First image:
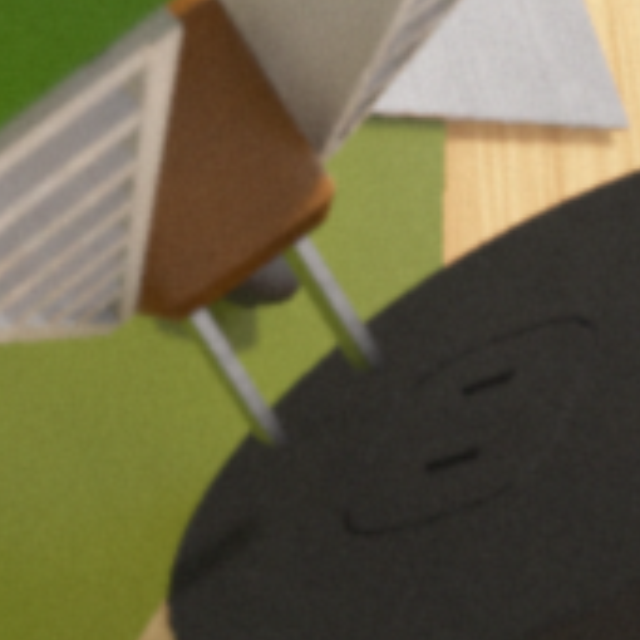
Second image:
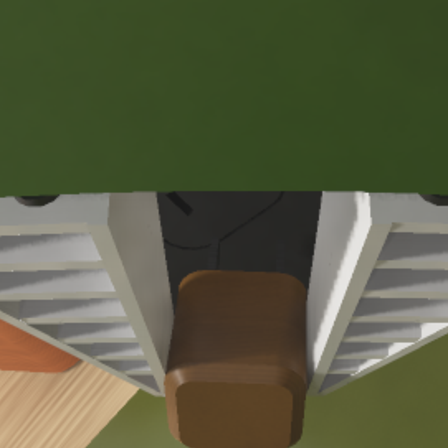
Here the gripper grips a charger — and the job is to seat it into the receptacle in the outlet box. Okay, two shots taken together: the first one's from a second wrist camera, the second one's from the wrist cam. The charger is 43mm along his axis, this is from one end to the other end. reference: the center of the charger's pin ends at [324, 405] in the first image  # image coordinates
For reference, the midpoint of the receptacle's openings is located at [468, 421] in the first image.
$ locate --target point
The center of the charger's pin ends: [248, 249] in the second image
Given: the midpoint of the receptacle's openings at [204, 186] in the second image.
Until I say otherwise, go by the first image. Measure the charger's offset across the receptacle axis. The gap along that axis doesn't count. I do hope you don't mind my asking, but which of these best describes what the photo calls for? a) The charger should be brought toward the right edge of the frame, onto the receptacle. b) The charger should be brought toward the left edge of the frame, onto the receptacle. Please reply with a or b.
a
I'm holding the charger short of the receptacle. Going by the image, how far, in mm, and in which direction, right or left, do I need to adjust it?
10.8 mm, right
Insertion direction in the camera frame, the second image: [-0.01, -0.75, 0.66]
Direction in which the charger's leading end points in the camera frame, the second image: [0.06, -0.78, 0.63]
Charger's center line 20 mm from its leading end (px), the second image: [242, 319]
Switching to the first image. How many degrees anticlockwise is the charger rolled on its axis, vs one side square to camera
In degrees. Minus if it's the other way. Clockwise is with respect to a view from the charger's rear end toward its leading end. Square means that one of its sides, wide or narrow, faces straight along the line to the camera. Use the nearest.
13
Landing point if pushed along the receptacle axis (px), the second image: [247, 229]
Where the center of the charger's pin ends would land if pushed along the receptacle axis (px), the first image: [360, 456]
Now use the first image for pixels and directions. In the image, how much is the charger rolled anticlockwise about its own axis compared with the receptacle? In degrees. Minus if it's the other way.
-40
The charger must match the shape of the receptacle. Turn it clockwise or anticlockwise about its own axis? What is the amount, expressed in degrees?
40° anticlockwise
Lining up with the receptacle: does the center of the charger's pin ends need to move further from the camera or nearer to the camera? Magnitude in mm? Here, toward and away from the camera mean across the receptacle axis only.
8.0 mm nearer
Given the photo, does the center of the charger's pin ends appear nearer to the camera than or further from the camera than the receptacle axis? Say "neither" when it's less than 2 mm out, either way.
Further
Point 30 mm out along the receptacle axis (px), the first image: [297, 173]
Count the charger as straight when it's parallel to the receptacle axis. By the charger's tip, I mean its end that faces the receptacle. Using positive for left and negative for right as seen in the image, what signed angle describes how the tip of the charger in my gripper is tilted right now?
3°
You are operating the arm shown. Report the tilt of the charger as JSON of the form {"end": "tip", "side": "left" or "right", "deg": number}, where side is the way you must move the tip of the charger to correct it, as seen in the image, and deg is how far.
{"end": "tip", "side": "right", "deg": 3}
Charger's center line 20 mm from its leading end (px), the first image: [219, 242]
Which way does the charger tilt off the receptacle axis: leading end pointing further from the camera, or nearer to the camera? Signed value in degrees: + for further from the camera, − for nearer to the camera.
-3
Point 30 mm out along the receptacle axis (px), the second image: [199, 281]
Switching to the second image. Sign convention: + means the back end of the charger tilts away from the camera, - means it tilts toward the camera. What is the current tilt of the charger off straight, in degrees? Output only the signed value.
+3
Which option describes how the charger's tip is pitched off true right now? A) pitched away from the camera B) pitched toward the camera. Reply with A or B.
B
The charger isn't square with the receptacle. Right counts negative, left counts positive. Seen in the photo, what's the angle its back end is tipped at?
3°
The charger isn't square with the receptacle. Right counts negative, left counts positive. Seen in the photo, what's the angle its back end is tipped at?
3°
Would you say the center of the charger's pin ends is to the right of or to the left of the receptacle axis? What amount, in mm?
8.7 mm right
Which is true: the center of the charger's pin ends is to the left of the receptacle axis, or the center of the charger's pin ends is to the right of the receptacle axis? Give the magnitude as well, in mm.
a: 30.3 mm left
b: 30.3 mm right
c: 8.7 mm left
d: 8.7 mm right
d
